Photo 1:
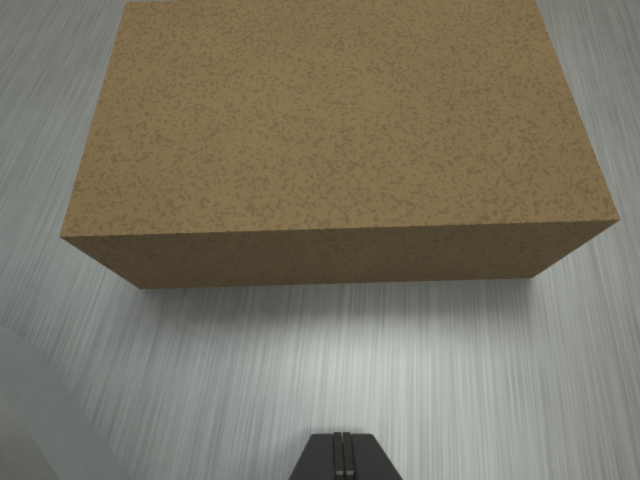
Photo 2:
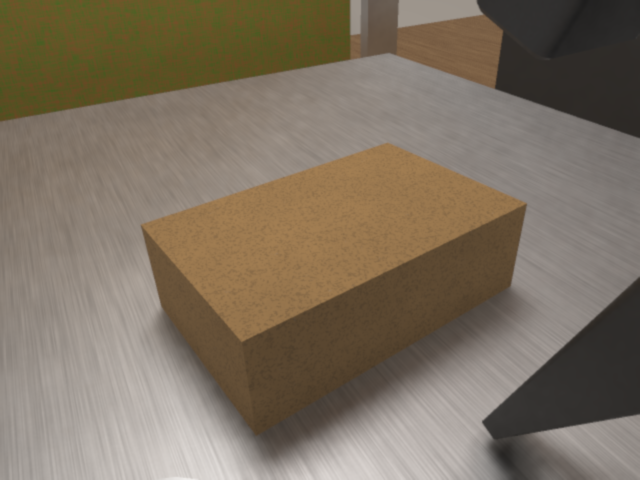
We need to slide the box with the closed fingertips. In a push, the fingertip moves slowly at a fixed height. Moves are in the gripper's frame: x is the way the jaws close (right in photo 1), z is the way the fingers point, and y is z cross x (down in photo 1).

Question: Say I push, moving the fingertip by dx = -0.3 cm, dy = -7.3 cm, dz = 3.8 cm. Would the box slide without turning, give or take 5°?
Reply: Yes.
